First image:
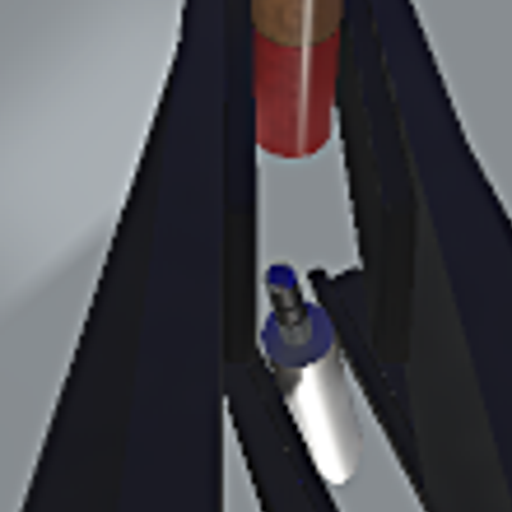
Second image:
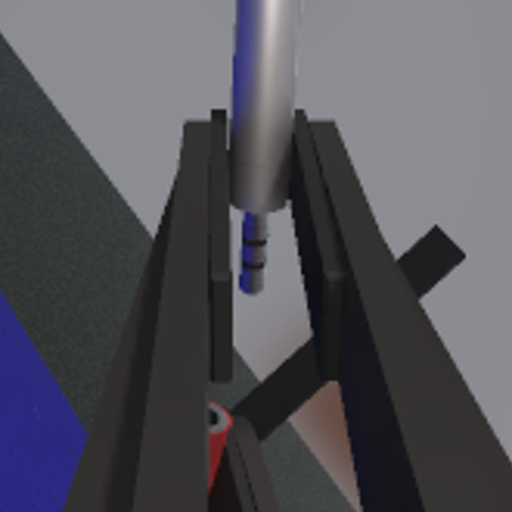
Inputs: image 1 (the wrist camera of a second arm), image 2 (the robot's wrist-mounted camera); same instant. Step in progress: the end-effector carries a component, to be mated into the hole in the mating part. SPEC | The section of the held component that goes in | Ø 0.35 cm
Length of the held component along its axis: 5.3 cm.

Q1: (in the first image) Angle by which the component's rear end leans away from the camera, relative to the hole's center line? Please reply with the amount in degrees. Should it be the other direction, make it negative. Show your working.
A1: Tip at (278, 275)
50 mm back along its center line: (335, 453)
If it were straight, that would be at (269, 486)
The difference has a component of 34.1 px further from the camera
At about 7.24 px/mm, that's 34.1 / 7.24 = 4.7 mm
Its rear end leans asin(4.7 / 50) = 5° that way, so its tip points nearer to the camera
Final answer: +5
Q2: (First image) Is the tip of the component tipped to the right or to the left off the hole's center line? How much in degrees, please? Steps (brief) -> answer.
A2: Tip at (278, 275)
50 mm back along its center line: (335, 453)
If it were straight, that would be at (269, 486)
The difference has a component of 64.6 px to the right
At about 7.6 px/mm, that's 64.6 / 7.6 = 8.5 mm
Its rear end leans asin(8.5 / 50) = 10° that way, so its tip points to the left
Final answer: 10° left
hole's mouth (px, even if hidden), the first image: (290, 125)
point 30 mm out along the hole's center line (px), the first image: (282, 299)
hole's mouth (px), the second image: (206, 416)
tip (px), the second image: (251, 290)
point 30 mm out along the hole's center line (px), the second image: (256, 243)
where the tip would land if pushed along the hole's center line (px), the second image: (212, 422)
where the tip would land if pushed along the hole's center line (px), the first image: (284, 136)
